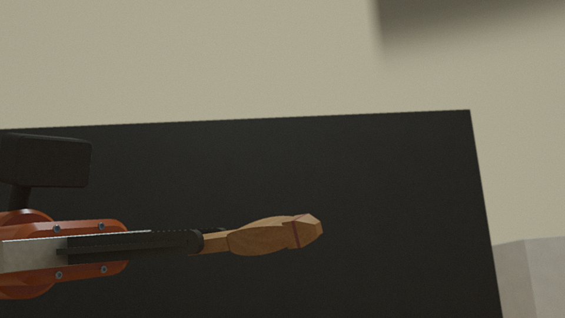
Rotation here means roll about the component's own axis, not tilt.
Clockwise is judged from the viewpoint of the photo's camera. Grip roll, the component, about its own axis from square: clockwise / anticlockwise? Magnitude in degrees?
13 deg anticlockwise
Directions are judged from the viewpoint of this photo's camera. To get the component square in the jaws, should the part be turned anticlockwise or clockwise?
Clockwise
